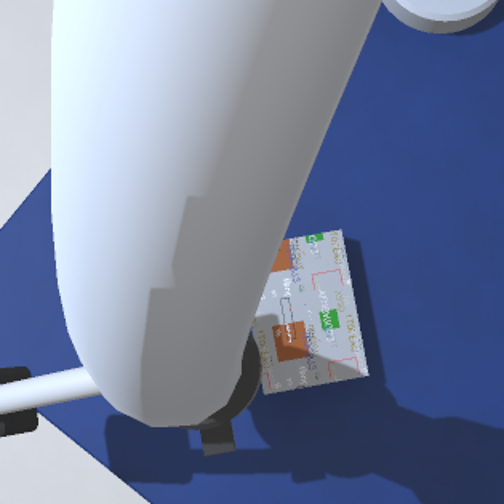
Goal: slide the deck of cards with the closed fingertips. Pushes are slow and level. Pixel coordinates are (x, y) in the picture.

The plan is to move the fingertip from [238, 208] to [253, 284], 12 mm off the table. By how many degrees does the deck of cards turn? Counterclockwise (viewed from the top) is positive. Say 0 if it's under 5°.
15
